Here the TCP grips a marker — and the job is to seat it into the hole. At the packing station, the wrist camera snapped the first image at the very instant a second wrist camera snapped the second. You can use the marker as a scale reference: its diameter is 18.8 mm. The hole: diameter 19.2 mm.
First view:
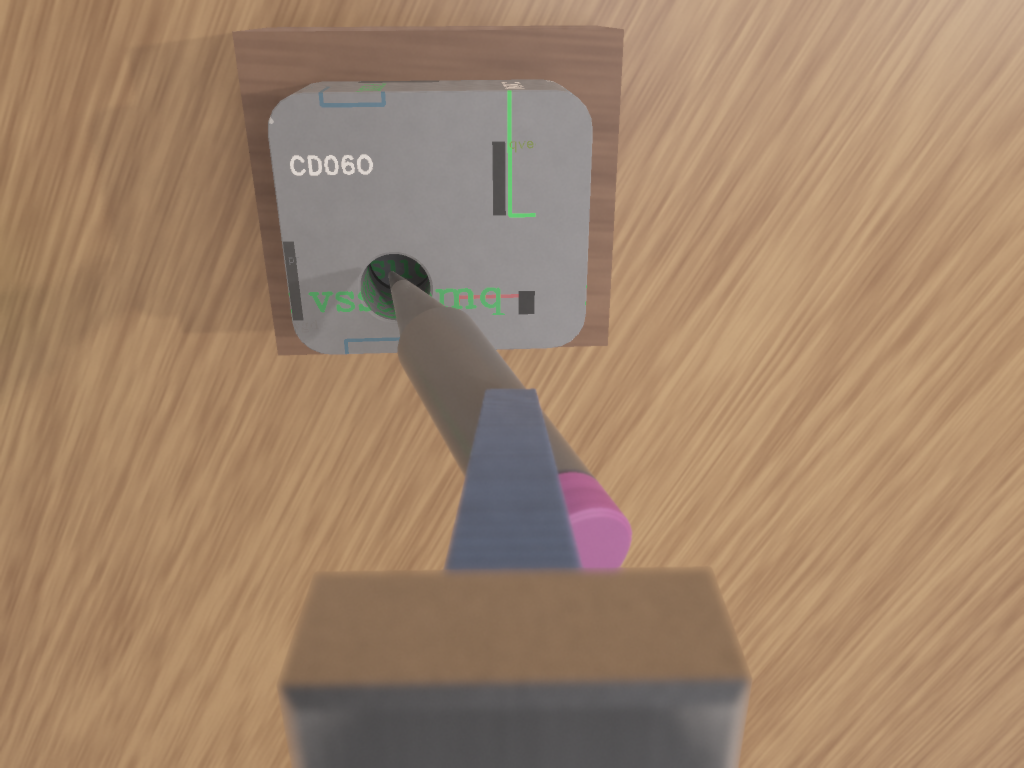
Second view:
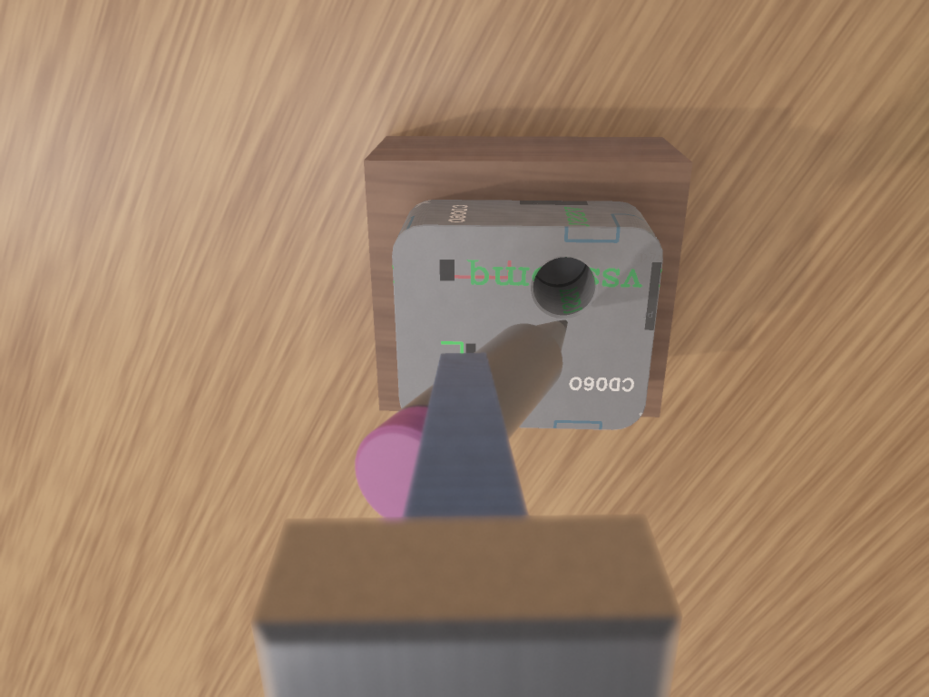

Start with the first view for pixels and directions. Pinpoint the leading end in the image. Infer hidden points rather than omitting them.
(391, 274)

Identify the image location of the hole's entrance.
(395, 288)

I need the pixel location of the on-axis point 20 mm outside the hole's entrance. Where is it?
(390, 313)

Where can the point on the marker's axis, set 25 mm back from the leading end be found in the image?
(420, 317)

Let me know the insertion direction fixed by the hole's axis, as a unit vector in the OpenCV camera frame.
[-0.07, -0.43, 0.90]

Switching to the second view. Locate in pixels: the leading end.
(564, 322)

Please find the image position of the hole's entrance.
(564, 287)

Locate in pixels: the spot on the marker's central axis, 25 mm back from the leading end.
(541, 345)

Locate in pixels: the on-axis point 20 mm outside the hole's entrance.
(569, 312)

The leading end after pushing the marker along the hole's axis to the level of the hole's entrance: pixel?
(562, 309)

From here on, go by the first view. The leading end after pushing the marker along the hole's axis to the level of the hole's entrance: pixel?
(394, 262)

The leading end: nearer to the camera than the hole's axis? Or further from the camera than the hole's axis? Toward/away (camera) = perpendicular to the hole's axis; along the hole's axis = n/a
nearer

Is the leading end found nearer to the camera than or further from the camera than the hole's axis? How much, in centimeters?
0.7 cm nearer

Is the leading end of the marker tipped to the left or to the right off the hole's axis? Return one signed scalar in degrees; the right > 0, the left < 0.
-20

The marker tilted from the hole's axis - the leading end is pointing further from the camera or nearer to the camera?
nearer

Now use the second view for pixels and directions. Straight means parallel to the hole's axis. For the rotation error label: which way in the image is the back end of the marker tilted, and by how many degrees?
Left, 17°

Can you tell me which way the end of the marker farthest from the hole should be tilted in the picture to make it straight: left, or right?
Right

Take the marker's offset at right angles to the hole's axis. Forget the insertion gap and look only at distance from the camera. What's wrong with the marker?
Too far from the camera.

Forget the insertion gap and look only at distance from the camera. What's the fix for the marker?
Move it toward the camera.
